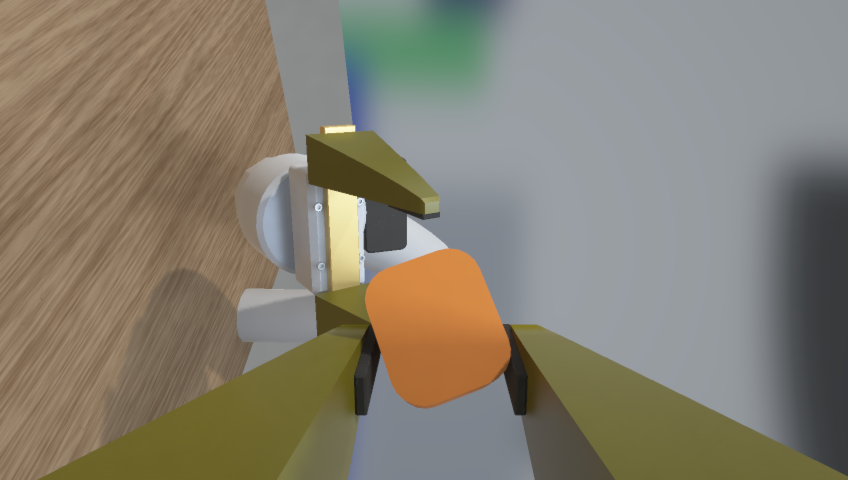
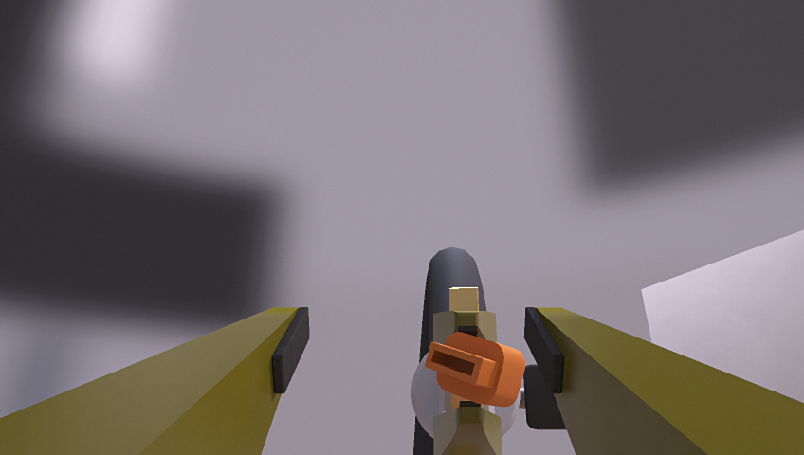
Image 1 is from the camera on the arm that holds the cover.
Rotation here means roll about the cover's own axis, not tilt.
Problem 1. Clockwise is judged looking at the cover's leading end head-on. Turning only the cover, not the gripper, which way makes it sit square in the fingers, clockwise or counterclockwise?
counterclockwise
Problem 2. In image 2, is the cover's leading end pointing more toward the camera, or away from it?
toward
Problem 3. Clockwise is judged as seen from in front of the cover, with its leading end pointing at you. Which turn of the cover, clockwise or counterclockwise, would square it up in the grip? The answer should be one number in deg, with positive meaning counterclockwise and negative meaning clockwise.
+20.3
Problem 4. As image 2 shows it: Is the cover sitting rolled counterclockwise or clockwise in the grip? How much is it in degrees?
clockwise, 20.3°
